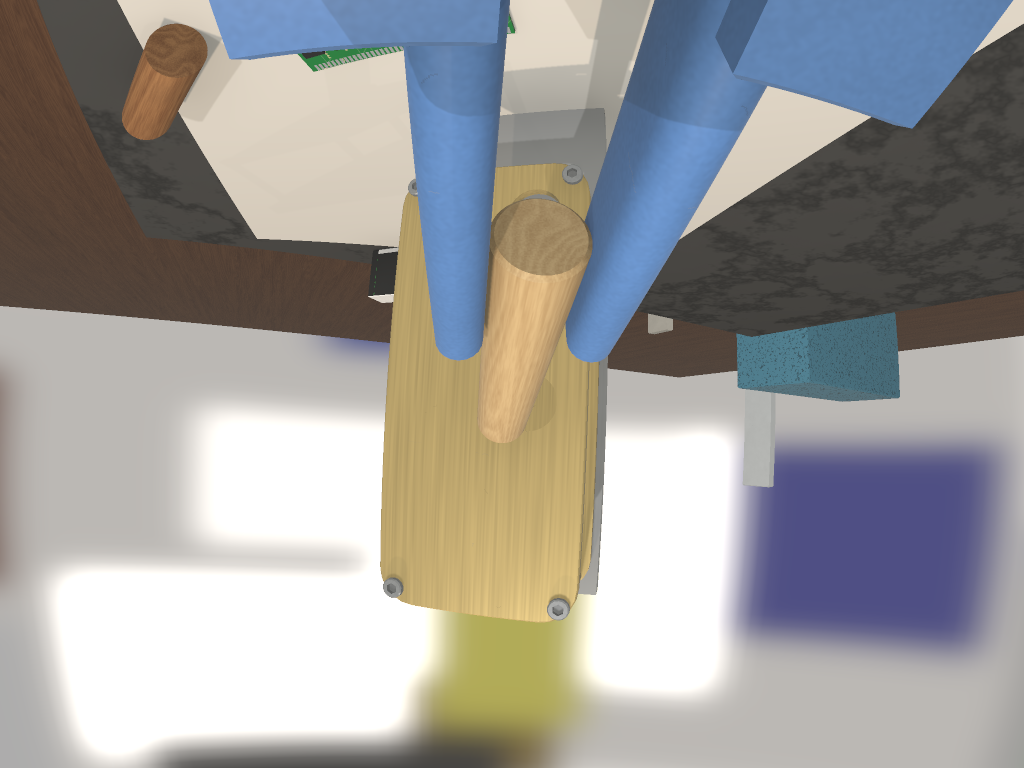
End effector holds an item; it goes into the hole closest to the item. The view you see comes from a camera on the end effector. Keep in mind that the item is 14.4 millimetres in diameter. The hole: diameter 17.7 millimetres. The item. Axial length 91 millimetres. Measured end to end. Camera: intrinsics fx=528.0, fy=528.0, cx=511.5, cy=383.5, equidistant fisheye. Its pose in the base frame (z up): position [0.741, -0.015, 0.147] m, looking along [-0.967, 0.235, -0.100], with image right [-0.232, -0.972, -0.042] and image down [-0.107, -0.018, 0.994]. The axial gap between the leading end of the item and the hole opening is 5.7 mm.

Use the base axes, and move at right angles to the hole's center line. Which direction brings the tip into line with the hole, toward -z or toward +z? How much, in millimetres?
5.8 mm -z
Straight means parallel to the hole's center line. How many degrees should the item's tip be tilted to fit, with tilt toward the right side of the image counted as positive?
17°
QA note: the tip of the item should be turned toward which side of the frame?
Right
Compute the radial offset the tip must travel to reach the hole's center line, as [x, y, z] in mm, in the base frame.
[0.0, -6.5, -5.8]
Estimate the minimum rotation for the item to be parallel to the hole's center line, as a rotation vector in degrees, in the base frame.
[0, -14, 17]
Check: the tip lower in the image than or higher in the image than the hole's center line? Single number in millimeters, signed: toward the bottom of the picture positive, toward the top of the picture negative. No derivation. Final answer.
5.6
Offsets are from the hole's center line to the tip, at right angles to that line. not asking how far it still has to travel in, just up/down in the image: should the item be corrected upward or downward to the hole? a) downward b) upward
b
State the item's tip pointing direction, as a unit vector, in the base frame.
[-0.92, 0.29, 0.25]
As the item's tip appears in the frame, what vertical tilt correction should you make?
Tip tilted up
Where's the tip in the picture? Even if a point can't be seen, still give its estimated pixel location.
(501, 419)
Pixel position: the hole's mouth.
(528, 402)
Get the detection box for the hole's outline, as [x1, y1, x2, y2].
[500, 373, 556, 431]
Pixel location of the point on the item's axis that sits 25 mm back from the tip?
(507, 392)
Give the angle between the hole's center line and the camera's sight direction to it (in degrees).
12
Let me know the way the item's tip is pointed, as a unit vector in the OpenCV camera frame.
[-0.08, 0.34, 0.94]
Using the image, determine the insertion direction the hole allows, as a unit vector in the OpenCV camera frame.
[0.23, 0.11, 0.97]
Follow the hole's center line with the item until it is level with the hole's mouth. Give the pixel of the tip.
(506, 420)
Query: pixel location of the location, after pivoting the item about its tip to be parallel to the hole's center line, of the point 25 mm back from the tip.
(476, 415)
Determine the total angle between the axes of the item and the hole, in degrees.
22
